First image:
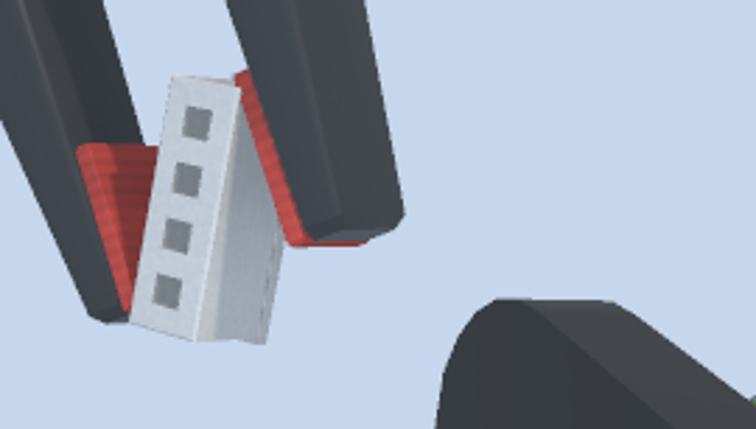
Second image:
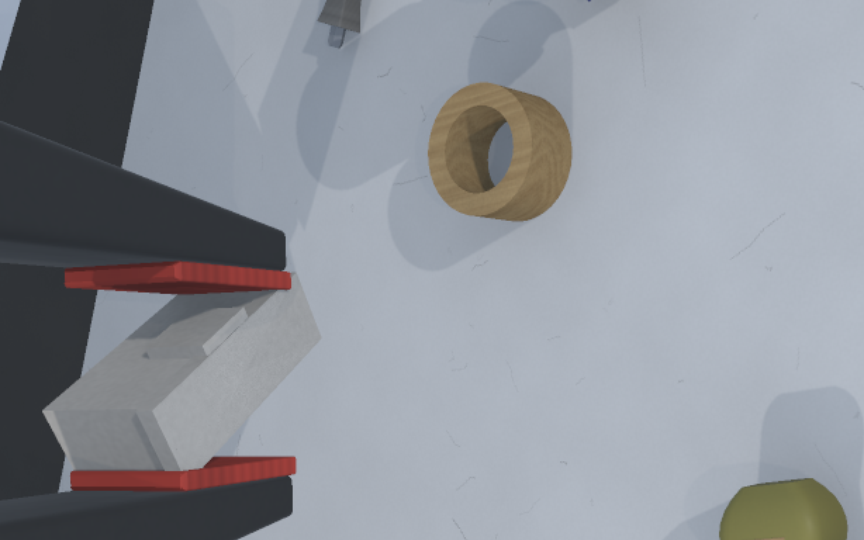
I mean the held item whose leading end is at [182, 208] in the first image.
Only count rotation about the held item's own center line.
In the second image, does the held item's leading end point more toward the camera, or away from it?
away
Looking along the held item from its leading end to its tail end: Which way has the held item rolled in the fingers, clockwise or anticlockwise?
clockwise
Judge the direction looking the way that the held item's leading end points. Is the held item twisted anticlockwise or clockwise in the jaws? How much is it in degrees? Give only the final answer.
32° anticlockwise
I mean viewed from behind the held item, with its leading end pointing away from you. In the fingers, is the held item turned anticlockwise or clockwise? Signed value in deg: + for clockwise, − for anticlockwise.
-32
